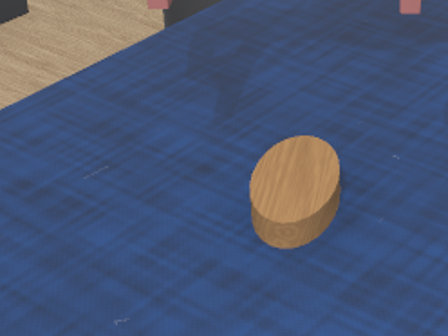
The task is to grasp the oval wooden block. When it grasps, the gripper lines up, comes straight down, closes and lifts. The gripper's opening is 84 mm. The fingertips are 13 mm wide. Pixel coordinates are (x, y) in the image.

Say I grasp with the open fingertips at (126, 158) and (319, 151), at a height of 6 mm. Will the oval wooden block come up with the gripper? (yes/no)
no
